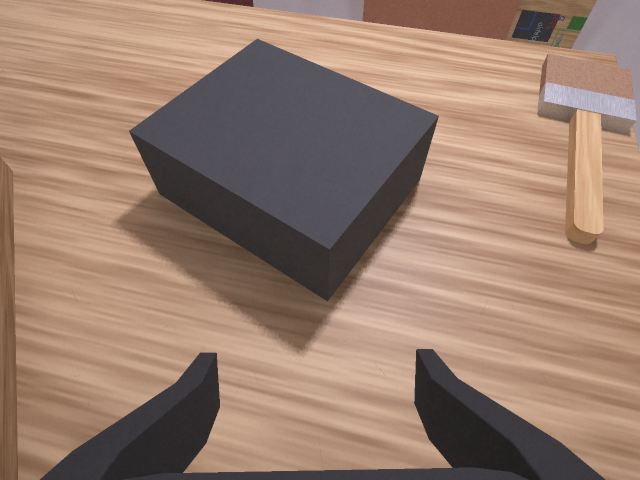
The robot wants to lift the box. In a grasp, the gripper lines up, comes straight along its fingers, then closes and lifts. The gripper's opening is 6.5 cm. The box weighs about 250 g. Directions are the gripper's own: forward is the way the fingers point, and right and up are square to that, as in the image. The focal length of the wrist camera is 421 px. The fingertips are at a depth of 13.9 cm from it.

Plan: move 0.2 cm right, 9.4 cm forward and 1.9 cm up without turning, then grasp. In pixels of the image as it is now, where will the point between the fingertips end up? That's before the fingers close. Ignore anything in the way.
(319, 256)

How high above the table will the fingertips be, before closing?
3.7 cm

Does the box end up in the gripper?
No
